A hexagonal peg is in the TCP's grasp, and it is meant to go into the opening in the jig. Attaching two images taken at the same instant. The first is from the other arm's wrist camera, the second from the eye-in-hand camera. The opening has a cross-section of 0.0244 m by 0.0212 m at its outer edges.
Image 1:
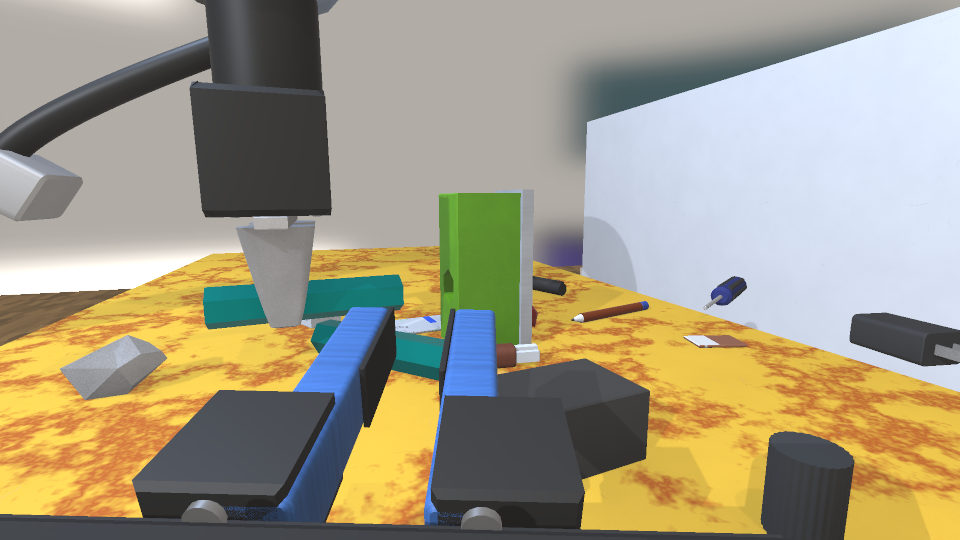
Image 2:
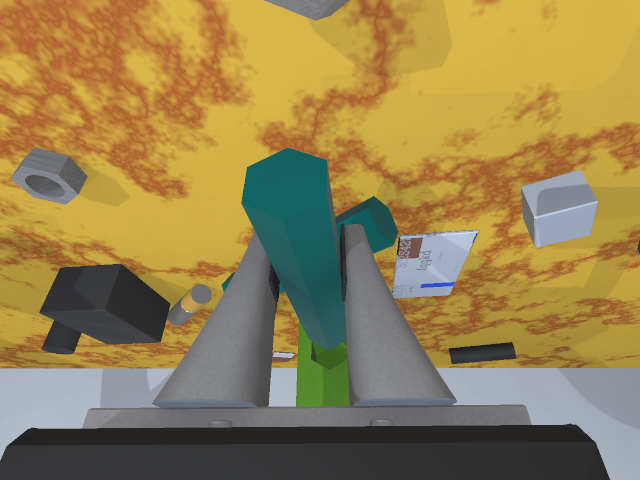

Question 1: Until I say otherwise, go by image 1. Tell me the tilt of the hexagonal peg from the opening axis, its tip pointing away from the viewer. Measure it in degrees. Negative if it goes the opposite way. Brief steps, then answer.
If it were straight, the hexagonal peg would be seen about 78° from end-on
It's seen about 75° from end-on
Its tail end leans 78 - 75 = 3° toward the viewer, so its tip points away from the viewer
Answer: +3

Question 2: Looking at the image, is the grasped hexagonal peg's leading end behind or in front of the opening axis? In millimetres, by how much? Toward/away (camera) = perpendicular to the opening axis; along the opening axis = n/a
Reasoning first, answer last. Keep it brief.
Image 1: tip at [399, 292], opening at [448, 286]
Image 2: tip at [329, 326], opening at [329, 348]
Let g be the gap along the axis, d the offset away from image 1's camera, and s the offset downward in image 1
s ≈ 1.2 mm
In image 1 it looks 32.2 mm out along the axis: 0.95 g + 0.31 d = 32.2
In image 2 it looks 1.9 mm across the axis (right is positive): 1.0 d - 0.05 s = 1.9
Solving: g = 33.3 mm, d = 2.0 mm
Answer: Behind, 2.0 mm

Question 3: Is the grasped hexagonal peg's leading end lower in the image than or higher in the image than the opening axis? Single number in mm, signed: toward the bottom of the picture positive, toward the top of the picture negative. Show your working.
Tip at [399, 292], opening at [448, 286]
Gap along the axis ≈ 33.2 mm
Pushed straight in, it lands at [447, 288]
Its miss has a component of 1.7 px toward the bottom of the picture
Scale that way ≈ 1.48 px/mm
Offset = 1.7 / 1.48 = 1.1 mm
Answer: +1.1

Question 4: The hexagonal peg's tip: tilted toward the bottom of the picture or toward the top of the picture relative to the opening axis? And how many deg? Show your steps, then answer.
Tip at [399, 292]
50 mm back along its center line: [318, 299]
If it were straight, that would be at [318, 298]
The difference has a component of 0.4 px toward the bottom of the picture
At about 1.65 px/mm, that's 0.4 / 1.65 = 0.2 mm
Its tail end leans asin(0.2 / 50) = 0° that way
Answer: 0°

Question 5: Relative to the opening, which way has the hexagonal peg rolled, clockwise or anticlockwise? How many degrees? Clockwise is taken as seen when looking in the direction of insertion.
0°
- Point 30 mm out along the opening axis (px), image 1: [404, 290]
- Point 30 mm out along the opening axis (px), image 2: [326, 331]
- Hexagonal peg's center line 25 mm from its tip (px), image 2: [323, 308]
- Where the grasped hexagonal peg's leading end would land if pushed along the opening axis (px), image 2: [331, 345]
